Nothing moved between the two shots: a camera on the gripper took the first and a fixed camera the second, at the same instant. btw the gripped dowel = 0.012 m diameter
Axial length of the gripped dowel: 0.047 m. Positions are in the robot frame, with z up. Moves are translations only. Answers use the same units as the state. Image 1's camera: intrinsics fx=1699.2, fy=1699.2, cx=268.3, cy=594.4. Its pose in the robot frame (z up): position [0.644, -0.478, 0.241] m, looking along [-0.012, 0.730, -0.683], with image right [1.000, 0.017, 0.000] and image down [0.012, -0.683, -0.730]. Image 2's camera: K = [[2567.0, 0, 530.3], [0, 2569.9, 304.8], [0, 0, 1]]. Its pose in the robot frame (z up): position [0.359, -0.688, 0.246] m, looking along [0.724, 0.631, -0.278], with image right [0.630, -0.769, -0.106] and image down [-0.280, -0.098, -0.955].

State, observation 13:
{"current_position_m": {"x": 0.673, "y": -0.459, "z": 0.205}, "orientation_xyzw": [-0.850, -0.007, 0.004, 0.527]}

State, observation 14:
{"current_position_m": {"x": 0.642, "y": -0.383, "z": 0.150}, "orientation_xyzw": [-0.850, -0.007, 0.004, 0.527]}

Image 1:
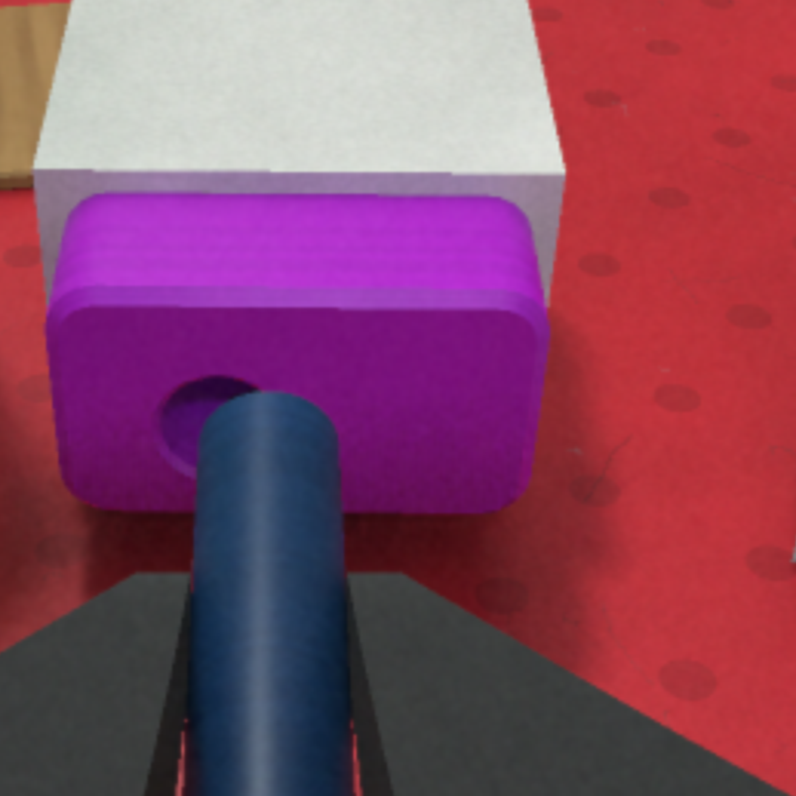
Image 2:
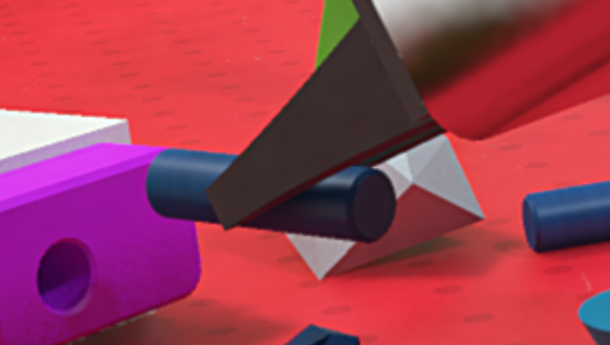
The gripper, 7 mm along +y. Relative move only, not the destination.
{"x": 0.000, "y": 0.007, "z": 0.000}

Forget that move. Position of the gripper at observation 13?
{"x": 0.673, "y": -0.459, "z": 0.205}

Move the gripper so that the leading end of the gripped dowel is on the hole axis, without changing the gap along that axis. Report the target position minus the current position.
{"x": -0.005, "y": 0.000, "z": -0.017}
